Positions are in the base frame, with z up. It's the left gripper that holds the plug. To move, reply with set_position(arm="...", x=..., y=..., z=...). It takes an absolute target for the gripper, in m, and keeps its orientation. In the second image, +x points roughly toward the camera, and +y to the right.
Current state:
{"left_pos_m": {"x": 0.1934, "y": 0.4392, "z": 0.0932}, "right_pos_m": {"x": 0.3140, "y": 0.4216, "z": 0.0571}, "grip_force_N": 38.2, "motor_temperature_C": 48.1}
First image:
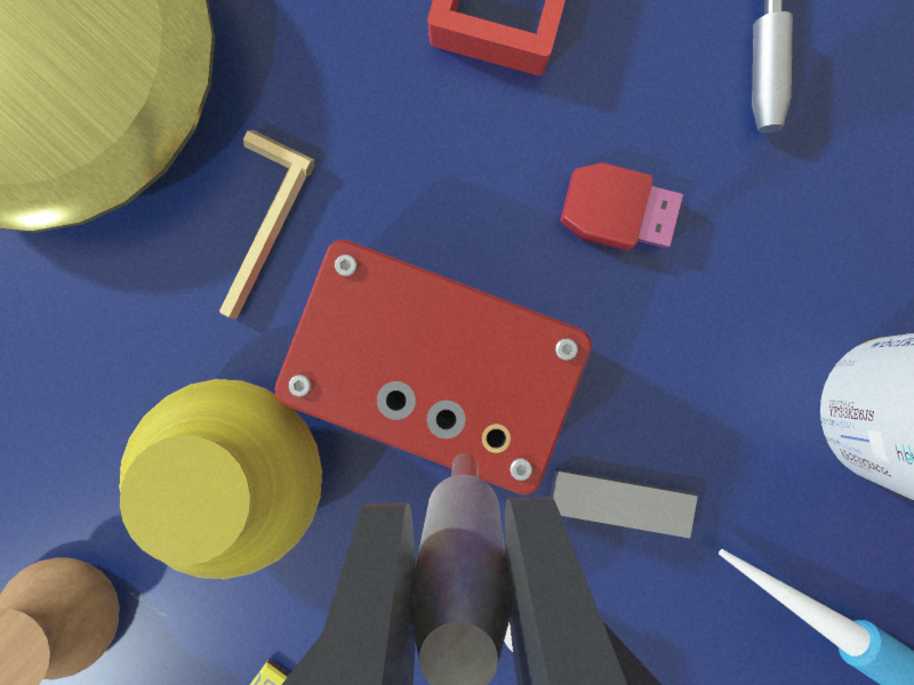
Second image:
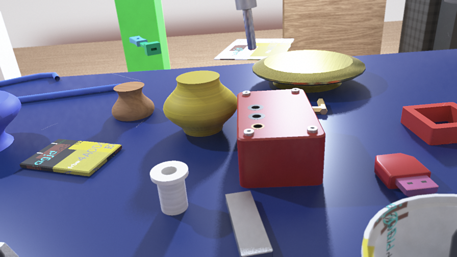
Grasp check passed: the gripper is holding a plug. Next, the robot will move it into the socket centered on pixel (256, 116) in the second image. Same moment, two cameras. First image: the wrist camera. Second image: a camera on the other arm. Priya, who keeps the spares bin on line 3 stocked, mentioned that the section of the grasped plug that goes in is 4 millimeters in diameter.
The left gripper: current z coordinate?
0.0932

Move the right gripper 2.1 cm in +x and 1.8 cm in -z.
set_position(arm="right", x=0.3350, y=0.4216, z=0.0391)
